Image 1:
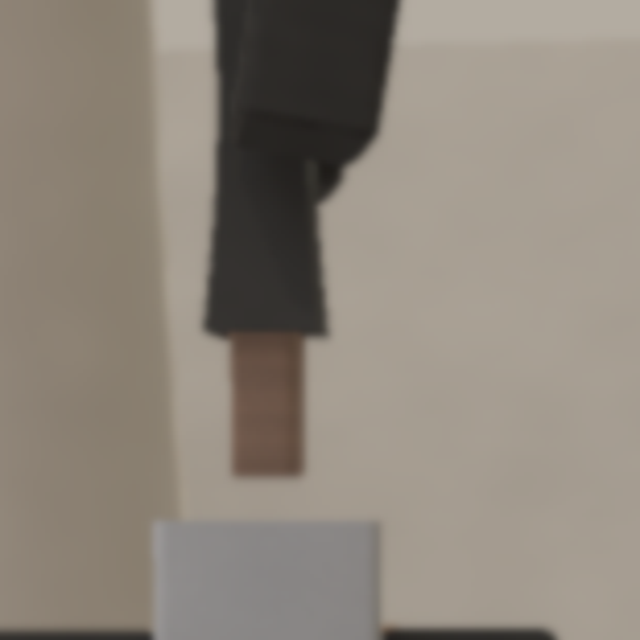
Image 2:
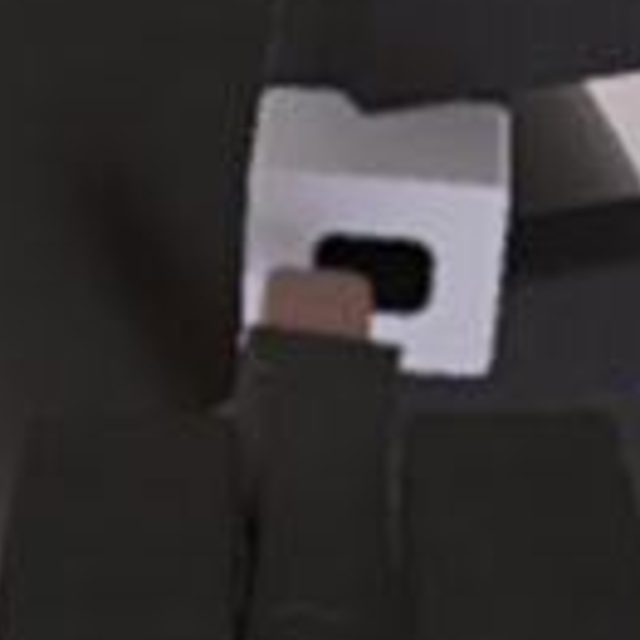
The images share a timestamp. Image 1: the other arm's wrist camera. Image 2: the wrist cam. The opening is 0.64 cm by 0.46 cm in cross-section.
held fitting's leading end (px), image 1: x=268, y=477
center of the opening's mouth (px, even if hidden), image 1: x=266, y=526
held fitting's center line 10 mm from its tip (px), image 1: x=267, y=299
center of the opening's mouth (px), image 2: x=371, y=274
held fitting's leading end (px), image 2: x=314, y=298
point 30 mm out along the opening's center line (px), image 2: x=344, y=631
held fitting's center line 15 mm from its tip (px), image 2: x=317, y=466
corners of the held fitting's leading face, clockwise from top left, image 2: x=268, y=260, x=372, y=276, x=358, y=335, x=256, y=320
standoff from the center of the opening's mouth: 3 mm
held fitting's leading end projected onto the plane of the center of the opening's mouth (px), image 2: x=317, y=268
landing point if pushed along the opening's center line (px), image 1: x=268, y=528

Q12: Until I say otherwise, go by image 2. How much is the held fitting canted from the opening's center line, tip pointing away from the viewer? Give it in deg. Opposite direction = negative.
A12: 0.0

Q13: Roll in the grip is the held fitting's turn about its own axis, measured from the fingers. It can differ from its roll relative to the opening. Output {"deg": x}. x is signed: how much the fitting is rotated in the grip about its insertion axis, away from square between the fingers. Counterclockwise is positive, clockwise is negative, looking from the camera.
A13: {"deg": -10.7}

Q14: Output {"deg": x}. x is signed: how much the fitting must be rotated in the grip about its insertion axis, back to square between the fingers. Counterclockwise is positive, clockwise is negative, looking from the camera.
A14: {"deg": 10.7}

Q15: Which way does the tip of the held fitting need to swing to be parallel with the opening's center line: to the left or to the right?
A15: right

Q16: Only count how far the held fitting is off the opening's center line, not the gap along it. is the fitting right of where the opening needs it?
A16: no

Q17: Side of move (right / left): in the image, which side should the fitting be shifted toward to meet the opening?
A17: Right

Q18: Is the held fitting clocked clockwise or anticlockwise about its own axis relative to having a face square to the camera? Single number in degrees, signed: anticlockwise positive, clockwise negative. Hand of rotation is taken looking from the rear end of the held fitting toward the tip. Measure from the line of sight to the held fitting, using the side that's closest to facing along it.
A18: -11.2

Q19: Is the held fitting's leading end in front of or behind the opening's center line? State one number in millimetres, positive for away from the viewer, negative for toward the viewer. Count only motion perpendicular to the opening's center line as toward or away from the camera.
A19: 0

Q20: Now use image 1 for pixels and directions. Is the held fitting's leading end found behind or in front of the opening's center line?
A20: behind

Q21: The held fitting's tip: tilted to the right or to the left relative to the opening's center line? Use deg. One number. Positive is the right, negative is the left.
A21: 0.0

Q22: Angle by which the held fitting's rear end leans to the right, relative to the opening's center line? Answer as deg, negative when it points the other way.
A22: 0.0
